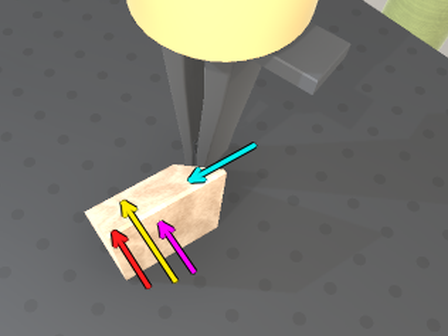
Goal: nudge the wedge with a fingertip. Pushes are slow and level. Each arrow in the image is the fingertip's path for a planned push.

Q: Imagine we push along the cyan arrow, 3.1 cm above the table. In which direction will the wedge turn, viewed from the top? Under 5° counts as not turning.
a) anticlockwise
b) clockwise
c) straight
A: c
